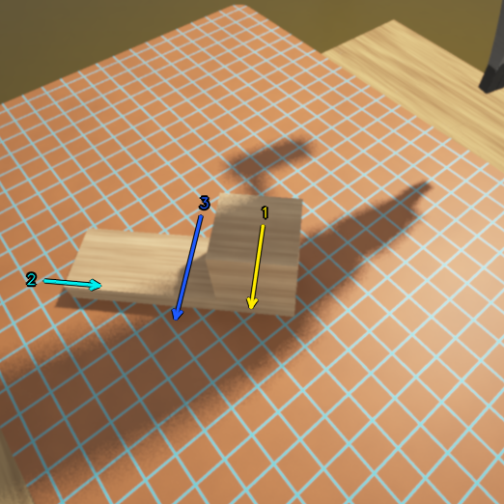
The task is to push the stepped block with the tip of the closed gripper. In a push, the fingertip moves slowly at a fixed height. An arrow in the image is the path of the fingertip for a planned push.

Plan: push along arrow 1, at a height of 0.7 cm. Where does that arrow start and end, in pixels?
From [262, 225] to [251, 307]

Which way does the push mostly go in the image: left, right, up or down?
down

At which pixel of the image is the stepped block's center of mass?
[222, 261]

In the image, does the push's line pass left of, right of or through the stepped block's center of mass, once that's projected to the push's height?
Right of it

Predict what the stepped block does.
It slides, and turns clockwise by about 40° (seen from above).
